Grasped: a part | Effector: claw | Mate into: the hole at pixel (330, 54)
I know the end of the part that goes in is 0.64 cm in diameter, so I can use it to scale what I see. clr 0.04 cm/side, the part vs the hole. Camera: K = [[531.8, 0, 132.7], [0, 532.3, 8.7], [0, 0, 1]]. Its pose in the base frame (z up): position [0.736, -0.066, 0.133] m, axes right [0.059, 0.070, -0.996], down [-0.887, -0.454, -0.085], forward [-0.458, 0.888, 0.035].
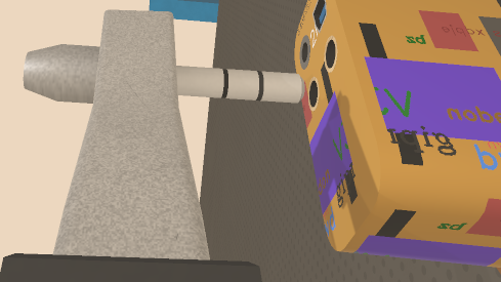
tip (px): (301, 88)
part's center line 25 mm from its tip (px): (186, 81)
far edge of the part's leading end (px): (297, 88)
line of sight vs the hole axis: 71.4°
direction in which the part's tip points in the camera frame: [1.00, 0.07, 0.02]
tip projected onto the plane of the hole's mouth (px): (351, 93)
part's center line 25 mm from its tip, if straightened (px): (186, 78)

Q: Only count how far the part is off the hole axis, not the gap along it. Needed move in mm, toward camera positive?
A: -14.7 mm

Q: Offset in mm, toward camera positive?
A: 14.7 mm

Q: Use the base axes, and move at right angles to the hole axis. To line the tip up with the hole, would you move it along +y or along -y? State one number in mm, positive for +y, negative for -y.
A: 17.0

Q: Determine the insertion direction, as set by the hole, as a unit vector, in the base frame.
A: [0.00, 0.00, -1.00]

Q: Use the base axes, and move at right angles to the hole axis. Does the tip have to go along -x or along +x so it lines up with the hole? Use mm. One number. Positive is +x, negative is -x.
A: -0.6

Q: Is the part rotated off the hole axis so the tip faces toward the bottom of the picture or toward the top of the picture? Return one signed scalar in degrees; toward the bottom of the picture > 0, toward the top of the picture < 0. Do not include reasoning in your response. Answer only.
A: -1.2

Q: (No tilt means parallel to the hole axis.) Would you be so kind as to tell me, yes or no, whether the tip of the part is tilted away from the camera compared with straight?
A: Yes
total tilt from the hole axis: 3.0°
